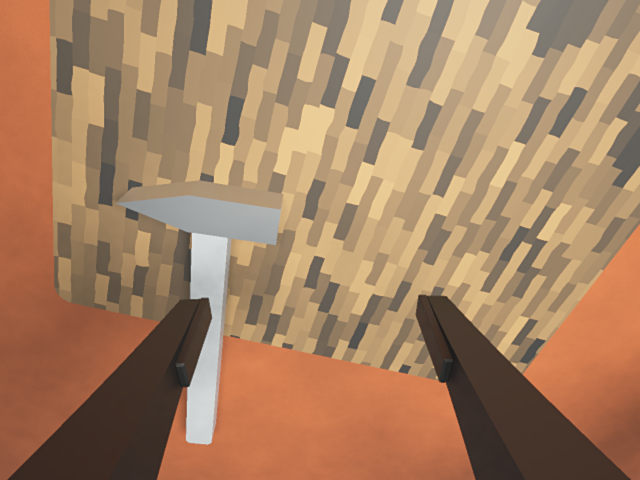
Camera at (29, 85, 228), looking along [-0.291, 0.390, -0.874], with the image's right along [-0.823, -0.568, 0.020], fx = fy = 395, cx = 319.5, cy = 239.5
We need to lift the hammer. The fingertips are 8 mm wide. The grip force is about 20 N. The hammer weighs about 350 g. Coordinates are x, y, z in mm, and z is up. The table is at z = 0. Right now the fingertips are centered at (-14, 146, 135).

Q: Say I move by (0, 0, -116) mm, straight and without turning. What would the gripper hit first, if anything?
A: Nothing

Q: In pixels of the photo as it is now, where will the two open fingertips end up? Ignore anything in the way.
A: (257, 174) and (367, 173)

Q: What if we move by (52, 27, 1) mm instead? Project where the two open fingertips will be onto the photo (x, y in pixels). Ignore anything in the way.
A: (2, 291) and (218, 289)

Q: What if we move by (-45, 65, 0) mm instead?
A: (239, 465) and (394, 462)

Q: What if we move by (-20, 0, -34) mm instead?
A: (278, 274) and (435, 272)

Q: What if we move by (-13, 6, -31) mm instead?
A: (252, 280) and (412, 278)

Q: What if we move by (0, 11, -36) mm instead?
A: (218, 266) and (376, 264)

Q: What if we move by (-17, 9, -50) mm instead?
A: (262, 265) and (405, 263)

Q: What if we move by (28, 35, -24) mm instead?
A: (112, 295) and (280, 293)
